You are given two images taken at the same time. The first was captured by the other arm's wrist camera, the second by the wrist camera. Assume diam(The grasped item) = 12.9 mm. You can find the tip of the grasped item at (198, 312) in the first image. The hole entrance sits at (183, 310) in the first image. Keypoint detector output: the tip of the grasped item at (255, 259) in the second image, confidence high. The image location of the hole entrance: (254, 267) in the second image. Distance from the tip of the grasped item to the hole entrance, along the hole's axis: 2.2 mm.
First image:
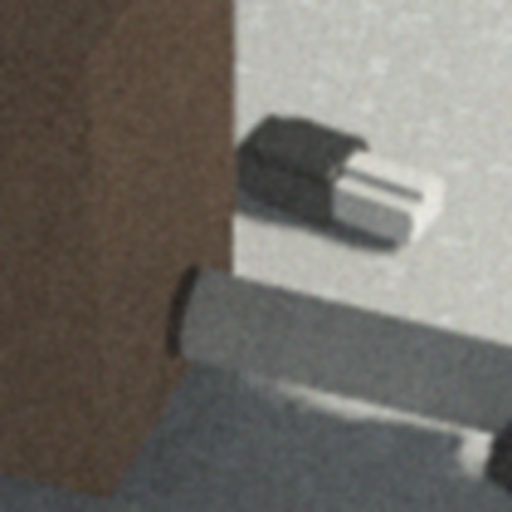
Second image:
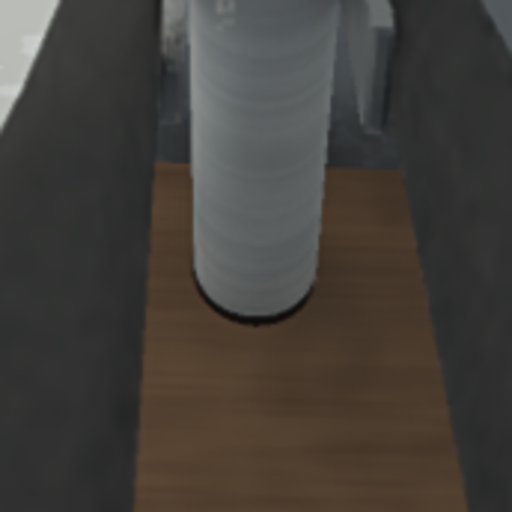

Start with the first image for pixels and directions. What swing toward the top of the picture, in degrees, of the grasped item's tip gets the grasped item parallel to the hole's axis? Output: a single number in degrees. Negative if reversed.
0
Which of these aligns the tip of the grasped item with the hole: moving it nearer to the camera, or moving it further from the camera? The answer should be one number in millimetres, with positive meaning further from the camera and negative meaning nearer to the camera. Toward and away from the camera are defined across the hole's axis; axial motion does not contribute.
0.1
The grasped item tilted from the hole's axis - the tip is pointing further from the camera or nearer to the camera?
nearer
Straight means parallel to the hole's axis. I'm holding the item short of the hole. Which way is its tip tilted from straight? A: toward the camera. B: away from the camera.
A
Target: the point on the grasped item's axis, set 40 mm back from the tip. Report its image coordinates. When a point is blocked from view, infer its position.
(474, 383)
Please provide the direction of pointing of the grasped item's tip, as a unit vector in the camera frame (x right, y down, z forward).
[-0.97, -0.24, 0.03]
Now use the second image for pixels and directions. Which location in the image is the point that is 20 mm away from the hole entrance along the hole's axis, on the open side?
(266, 172)
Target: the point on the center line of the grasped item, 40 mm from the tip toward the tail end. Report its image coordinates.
(262, 29)
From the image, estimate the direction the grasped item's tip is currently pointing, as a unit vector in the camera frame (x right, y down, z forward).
[0.02, 0.69, 0.72]
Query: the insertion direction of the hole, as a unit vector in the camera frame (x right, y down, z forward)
[-0.02, 0.66, 0.75]
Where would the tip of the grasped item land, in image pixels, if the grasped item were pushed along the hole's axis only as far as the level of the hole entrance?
(254, 269)
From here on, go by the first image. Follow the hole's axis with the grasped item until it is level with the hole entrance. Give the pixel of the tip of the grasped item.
(183, 309)
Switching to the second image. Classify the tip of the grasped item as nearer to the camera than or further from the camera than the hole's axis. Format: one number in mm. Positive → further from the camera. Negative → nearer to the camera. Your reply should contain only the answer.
-0.2
